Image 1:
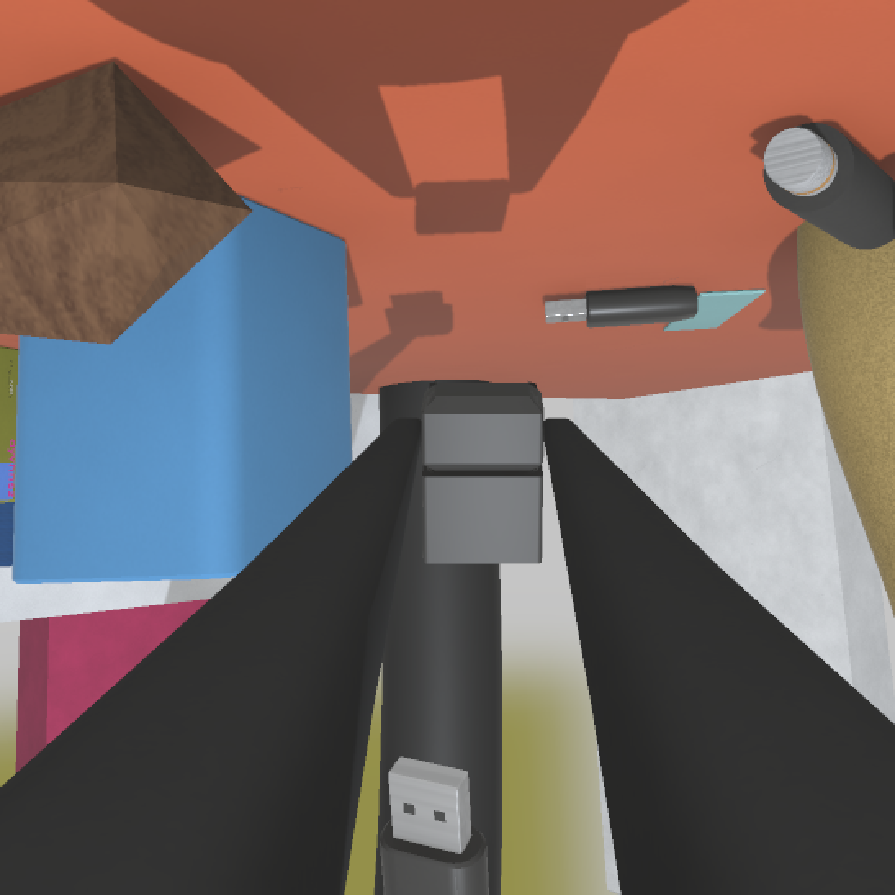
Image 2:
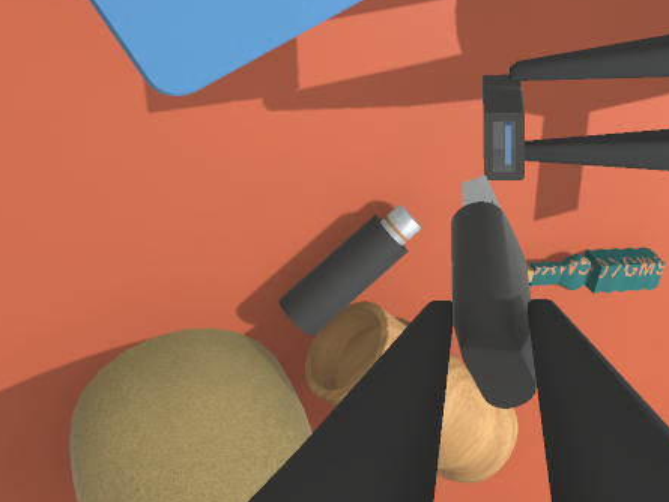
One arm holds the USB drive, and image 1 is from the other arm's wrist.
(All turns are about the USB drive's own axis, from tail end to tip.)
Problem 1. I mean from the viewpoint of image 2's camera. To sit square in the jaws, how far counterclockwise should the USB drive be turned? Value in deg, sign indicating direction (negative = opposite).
-21
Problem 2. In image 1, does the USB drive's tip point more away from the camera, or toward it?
toward
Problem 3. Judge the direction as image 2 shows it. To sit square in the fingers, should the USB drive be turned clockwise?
yes
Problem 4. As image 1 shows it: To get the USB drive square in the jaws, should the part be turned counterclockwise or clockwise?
counterclockwise
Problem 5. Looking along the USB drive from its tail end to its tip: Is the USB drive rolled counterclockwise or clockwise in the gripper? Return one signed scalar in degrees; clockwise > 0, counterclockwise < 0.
-21
